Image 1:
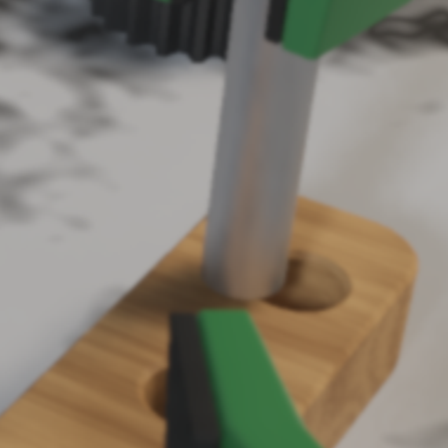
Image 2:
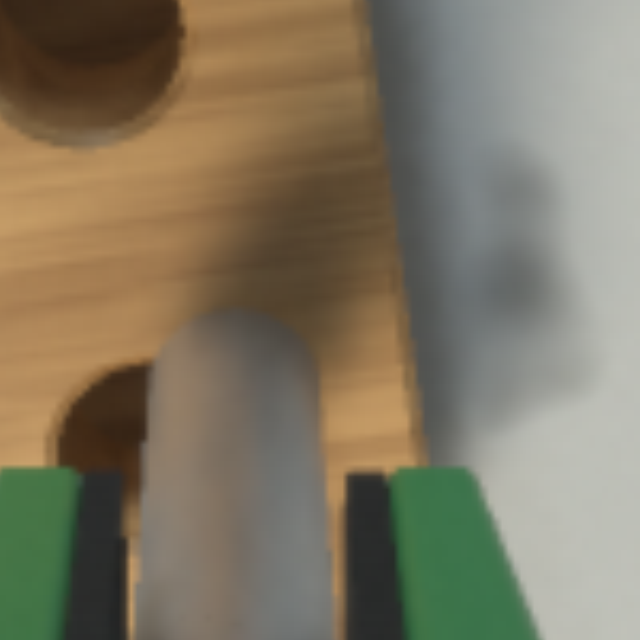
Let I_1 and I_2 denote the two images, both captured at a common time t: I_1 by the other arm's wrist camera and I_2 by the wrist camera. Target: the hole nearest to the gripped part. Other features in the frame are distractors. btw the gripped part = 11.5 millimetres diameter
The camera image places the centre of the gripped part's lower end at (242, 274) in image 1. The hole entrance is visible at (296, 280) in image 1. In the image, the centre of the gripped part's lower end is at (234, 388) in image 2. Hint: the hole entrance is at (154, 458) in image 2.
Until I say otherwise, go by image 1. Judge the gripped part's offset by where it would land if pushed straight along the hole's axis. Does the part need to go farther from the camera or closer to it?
Farther from the camera, by 2.2 mm.

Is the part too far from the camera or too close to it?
Too close to the camera, by 2.2 mm.

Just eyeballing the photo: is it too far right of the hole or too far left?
It's too far left.

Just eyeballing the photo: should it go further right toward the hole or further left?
It should go further right.
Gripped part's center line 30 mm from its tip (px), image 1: (270, 79)
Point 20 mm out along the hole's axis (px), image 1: (318, 154)
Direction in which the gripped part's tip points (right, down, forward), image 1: [-0.04, 0.78, 0.62]
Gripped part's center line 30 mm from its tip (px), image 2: (234, 585)
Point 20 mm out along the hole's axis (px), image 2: (147, 587)
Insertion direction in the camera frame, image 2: [0.00, -0.45, 0.89]
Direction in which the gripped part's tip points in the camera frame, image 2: [0.00, -0.45, 0.89]
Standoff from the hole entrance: 1.1 mm
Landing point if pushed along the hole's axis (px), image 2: (234, 382)
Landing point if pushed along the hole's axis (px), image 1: (241, 281)

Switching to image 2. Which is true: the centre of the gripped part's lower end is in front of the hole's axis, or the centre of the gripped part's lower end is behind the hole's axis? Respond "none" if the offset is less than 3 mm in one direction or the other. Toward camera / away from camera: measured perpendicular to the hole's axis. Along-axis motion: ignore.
In front

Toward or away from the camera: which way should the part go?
Away from the camera
